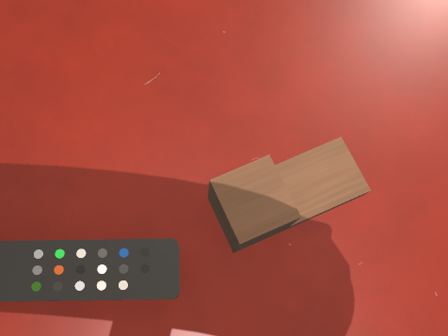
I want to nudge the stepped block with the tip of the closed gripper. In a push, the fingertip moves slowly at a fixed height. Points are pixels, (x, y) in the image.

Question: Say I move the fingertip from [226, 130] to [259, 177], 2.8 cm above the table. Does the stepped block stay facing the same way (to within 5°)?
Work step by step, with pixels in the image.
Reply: In the image, it goes mostly down.
The center of mass is at [270, 199]. Projected to the push's height, it's at [273, 195].
The push's line passes through the center of mass.
Pushing down, through the center of mass, slides it with almost no turn.
Answer: Yes.
